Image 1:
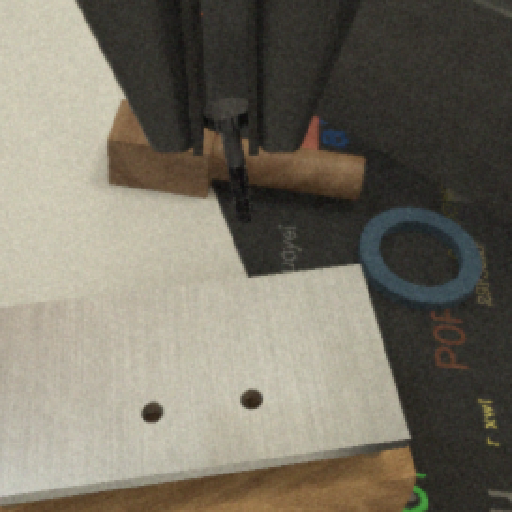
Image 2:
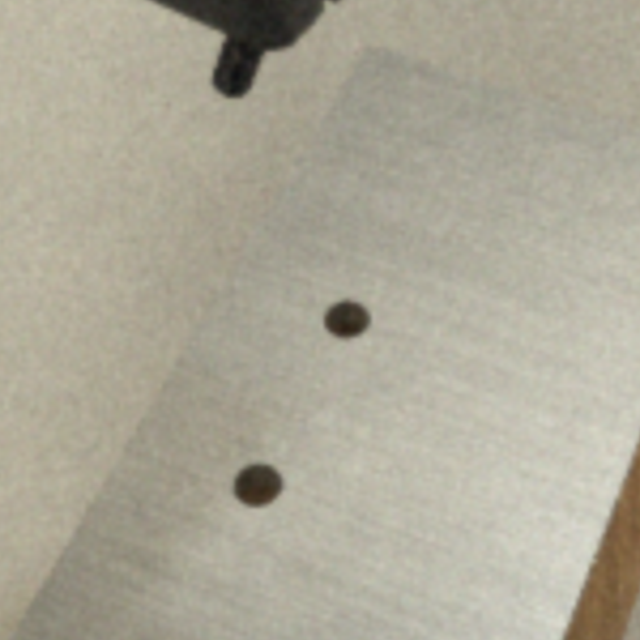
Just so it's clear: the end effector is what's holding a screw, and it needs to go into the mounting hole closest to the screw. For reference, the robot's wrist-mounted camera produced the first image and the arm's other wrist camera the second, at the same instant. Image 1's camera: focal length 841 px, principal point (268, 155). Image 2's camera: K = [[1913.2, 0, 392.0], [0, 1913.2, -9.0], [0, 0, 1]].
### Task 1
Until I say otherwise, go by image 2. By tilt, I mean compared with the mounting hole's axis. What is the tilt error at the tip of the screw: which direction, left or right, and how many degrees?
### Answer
Left, 16°
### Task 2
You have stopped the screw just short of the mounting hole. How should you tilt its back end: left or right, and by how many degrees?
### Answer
Left, 16°
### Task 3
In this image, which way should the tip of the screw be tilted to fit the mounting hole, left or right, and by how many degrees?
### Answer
Right, 16 degrees
